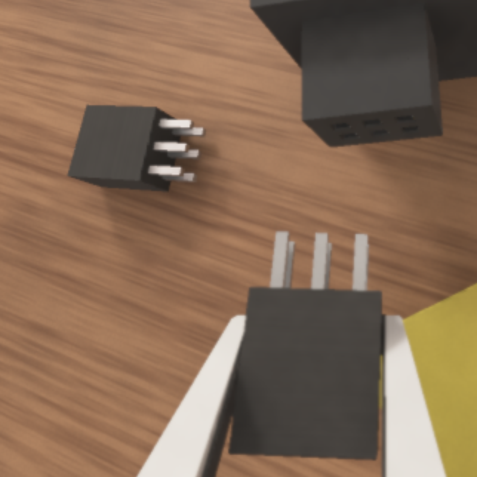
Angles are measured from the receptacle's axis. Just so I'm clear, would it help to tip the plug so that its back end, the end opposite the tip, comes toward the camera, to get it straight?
No

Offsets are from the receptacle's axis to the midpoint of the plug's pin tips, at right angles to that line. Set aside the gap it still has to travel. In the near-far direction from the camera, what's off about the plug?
It's too near the camera.

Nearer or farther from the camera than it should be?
nearer

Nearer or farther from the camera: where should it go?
farther

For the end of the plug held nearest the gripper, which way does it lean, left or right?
left

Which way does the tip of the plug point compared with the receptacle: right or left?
Right

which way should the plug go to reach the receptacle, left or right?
right

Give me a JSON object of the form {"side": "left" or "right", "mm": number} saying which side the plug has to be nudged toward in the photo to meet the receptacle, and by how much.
{"side": "right", "mm": 12}
